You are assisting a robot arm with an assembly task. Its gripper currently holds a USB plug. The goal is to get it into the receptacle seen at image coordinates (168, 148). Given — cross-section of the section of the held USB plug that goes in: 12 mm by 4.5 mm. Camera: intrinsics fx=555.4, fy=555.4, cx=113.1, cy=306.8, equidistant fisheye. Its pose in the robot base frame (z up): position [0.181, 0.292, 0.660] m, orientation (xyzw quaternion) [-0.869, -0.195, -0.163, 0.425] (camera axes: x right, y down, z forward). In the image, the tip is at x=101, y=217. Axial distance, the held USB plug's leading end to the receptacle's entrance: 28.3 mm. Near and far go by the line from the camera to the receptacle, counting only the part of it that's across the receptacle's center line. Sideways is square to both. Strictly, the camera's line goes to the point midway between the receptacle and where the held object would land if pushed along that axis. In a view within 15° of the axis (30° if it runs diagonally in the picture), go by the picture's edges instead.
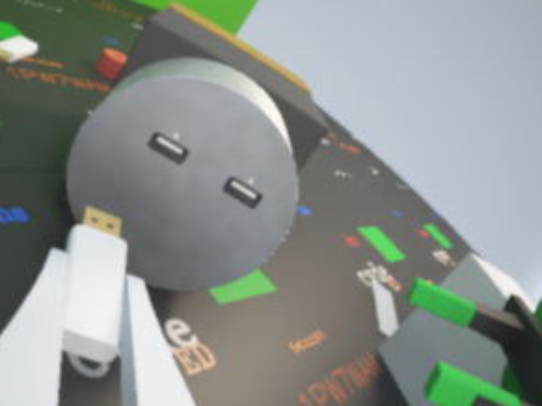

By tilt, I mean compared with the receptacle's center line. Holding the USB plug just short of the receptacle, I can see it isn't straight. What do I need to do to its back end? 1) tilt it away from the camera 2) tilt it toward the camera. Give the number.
2
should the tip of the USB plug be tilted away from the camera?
yes
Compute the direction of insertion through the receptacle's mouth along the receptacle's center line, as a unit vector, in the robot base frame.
[0.00, 1.00, 0.00]
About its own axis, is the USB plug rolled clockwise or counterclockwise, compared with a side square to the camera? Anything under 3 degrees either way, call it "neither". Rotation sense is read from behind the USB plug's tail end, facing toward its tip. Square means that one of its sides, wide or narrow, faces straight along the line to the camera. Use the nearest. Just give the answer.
clockwise
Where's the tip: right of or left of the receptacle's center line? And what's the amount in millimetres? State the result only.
10.8 mm left
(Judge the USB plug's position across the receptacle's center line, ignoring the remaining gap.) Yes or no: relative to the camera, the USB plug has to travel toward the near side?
Yes
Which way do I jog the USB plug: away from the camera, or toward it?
toward
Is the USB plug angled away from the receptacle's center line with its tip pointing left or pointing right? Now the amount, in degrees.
11 degrees left
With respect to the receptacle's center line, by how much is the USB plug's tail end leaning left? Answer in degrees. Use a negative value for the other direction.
-11
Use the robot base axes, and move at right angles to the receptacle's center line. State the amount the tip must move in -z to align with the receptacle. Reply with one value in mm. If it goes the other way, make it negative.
-21.7
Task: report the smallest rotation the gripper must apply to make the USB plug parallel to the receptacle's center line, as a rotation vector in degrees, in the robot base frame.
[-6, 0, -12]
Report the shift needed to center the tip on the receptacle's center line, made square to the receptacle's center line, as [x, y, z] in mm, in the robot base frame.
[8.7, 0.0, 21.7]
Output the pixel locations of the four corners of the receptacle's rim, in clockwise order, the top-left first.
x=156, y=133, x=187, y=151, x=180, y=163, x=148, y=145
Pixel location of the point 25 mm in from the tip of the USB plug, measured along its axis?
x=93, y=269
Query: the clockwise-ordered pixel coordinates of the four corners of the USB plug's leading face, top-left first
x=86, y=205, x=121, y=218, x=115, y=228, x=81, y=215
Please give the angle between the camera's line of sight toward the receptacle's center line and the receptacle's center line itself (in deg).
19
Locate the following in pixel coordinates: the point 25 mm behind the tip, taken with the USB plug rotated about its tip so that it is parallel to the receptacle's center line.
x=81, y=255
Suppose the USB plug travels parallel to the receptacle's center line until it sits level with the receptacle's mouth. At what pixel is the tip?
x=118, y=184
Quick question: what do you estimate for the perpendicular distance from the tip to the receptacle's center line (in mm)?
23.3
